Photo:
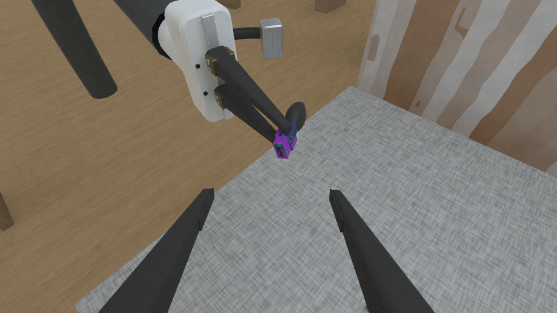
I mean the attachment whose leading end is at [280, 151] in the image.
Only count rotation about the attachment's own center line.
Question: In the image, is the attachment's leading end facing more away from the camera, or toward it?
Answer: toward
